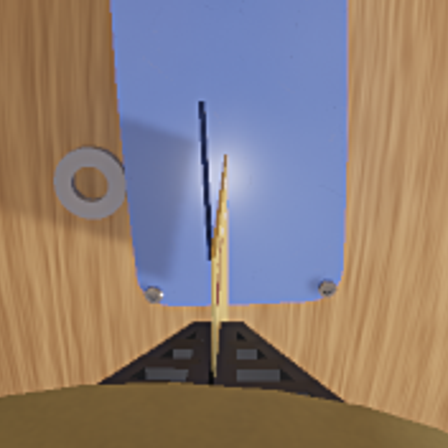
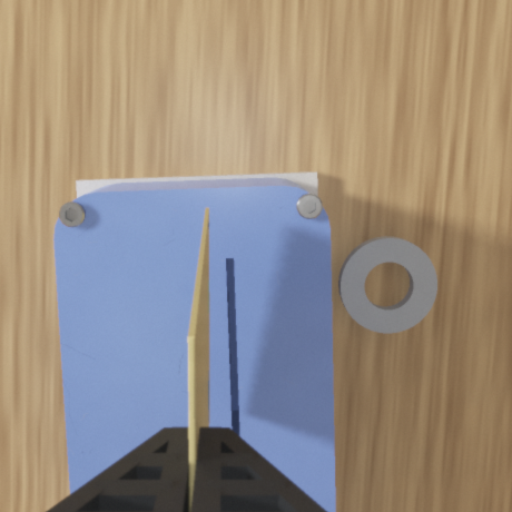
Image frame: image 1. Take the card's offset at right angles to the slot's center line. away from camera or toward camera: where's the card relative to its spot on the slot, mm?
away from camera, 14.3 mm

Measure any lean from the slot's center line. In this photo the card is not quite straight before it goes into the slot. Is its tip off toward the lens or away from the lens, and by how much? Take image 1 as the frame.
Away from the lens, 5°

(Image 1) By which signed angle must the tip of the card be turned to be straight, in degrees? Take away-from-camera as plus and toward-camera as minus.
-5°

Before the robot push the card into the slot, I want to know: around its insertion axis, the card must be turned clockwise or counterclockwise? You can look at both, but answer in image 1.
Counterclockwise

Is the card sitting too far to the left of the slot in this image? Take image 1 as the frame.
No

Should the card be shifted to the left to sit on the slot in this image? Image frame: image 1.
Yes

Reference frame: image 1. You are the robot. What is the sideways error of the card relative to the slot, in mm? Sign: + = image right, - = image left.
+7.8 mm
